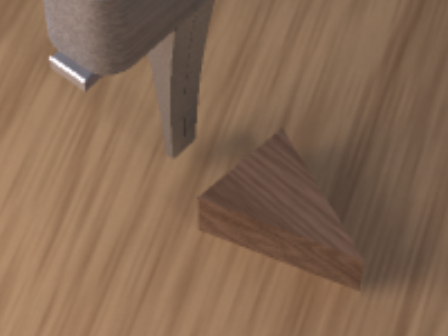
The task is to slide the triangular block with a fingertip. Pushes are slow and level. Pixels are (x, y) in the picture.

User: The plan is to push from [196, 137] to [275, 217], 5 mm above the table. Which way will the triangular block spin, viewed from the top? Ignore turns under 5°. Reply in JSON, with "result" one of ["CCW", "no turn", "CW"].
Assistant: {"result": "no turn"}
